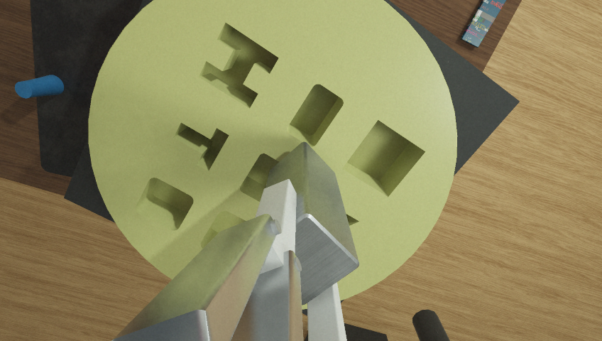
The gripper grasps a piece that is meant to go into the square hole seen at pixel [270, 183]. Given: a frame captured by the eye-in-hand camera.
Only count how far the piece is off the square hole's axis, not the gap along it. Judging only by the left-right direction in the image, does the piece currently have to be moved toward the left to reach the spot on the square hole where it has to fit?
Yes
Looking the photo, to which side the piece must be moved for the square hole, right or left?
Left
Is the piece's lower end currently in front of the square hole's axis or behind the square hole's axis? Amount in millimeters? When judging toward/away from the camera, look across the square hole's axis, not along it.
15.5 mm in front
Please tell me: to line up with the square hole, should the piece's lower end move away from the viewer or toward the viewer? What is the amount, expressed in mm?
15.5 mm away
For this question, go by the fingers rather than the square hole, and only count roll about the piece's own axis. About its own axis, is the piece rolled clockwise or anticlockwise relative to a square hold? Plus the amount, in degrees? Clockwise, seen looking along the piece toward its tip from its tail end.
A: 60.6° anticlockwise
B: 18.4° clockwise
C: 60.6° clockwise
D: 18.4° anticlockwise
D
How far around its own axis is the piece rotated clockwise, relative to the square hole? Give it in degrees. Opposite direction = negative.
15.3
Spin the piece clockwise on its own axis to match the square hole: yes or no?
no
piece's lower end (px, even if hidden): (302, 172)
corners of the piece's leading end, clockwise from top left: (270, 171), (304, 141), (334, 174), (300, 201)
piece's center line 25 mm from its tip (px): (302, 186)
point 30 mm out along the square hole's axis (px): (267, 200)
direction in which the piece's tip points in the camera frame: [0.00, -0.37, 0.93]
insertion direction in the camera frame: [0.00, -0.37, 0.93]
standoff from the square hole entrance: 8.8 mm
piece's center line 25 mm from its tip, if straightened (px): (302, 186)
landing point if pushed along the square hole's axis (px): (302, 168)
